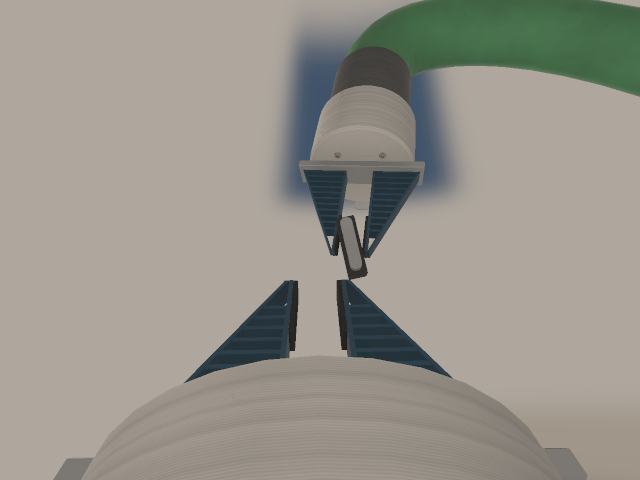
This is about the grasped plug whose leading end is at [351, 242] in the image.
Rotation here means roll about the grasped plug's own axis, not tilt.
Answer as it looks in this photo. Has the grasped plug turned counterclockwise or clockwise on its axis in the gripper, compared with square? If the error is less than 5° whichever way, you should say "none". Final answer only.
counterclockwise

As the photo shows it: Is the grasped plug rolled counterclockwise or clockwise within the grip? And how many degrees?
counterclockwise, 18°

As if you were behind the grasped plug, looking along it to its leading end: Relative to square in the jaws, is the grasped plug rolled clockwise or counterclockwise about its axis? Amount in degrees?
clockwise, 18°

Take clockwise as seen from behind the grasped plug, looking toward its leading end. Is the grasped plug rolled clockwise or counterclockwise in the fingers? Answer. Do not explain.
clockwise
